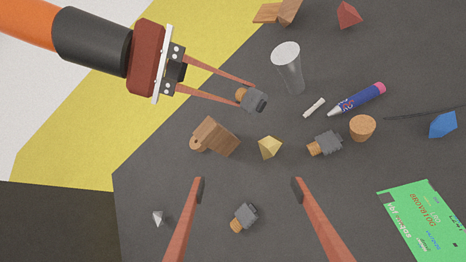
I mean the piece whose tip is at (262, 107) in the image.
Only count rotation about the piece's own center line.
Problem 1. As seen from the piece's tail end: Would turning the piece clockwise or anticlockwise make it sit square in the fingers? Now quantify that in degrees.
clockwise, 11°
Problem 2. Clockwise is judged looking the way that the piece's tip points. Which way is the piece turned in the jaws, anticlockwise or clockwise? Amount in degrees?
anticlockwise, 11°
